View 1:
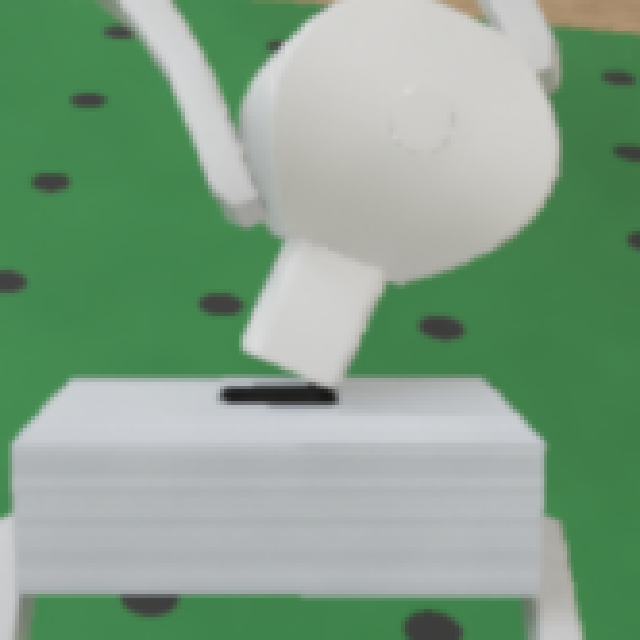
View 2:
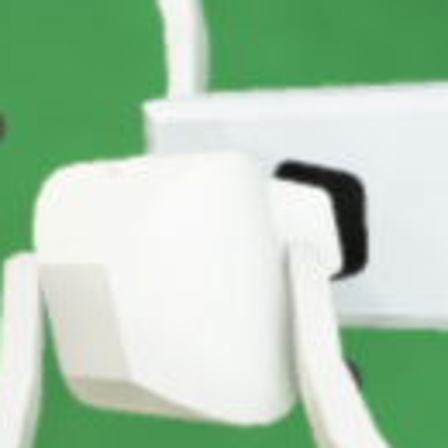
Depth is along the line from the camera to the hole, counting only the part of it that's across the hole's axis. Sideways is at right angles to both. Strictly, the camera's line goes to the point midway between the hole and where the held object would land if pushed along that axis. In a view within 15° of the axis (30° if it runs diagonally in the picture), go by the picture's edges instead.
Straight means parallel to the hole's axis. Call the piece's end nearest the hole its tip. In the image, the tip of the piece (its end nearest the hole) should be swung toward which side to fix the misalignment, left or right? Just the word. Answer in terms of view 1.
right
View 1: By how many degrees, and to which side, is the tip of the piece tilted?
24° to the left
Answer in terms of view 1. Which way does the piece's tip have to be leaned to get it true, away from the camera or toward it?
Away
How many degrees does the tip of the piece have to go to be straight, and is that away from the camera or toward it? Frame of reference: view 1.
7°, away from the camera
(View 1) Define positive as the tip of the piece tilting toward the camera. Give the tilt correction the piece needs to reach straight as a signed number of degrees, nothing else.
-7
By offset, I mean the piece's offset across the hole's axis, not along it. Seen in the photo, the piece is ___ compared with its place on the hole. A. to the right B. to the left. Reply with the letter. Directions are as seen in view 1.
A
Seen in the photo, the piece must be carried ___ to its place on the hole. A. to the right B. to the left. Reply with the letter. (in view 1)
B
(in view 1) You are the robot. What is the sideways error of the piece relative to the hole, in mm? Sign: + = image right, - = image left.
+0.8 mm
